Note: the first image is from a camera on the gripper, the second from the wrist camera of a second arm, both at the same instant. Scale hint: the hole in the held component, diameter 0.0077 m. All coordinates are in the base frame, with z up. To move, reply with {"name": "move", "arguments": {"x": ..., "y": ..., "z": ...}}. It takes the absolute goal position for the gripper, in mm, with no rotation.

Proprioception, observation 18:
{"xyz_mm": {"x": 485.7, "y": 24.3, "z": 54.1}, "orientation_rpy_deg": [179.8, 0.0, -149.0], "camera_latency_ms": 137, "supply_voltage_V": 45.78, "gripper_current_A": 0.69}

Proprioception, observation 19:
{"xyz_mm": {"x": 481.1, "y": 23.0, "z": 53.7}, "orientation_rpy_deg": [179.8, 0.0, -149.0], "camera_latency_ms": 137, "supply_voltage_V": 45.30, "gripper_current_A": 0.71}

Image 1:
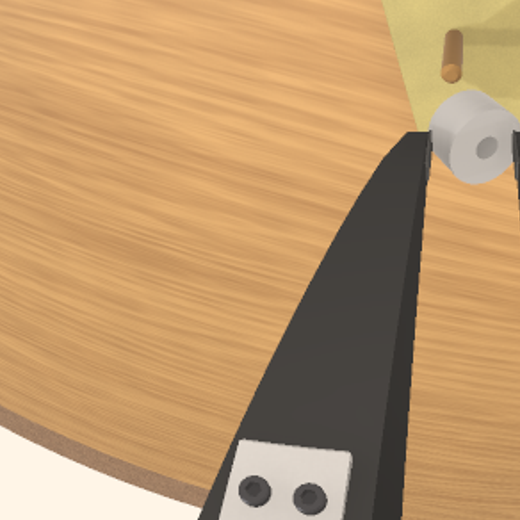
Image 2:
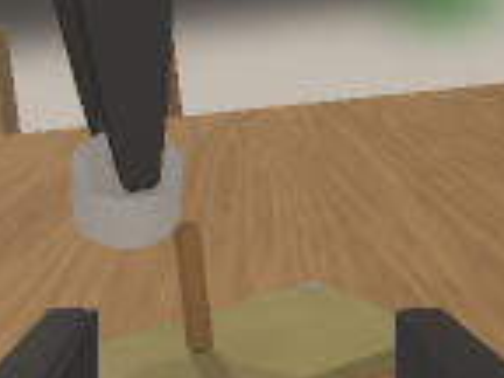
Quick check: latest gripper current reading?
0.71 A

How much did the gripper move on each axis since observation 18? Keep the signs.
{"x": -4.6, "y": -1.3, "z": -0.4}

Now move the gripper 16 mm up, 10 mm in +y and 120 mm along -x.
{"name": "move", "arguments": {"x": 361.1, "y": 33.0, "z": 69.7}}
